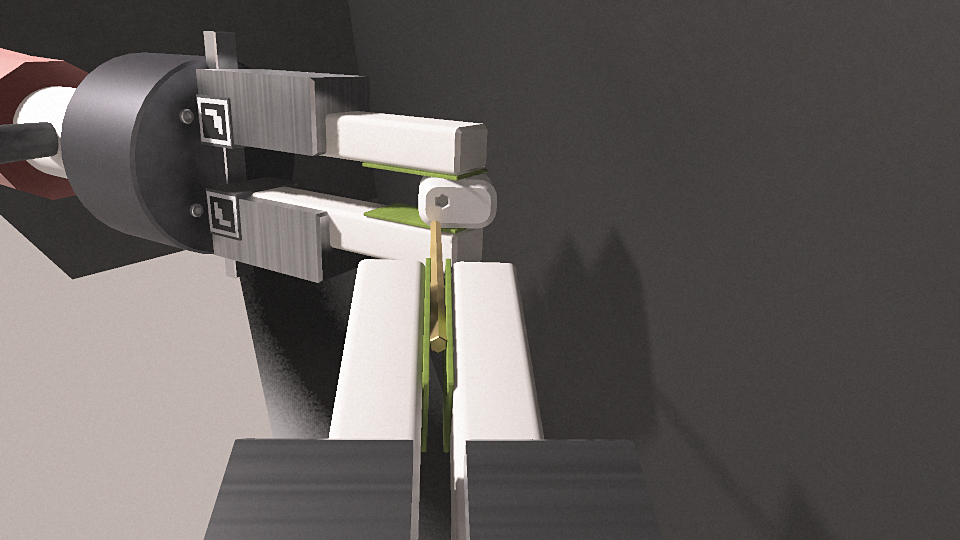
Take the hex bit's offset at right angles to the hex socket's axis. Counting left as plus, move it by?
-2 mm
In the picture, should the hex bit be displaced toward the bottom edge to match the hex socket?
No
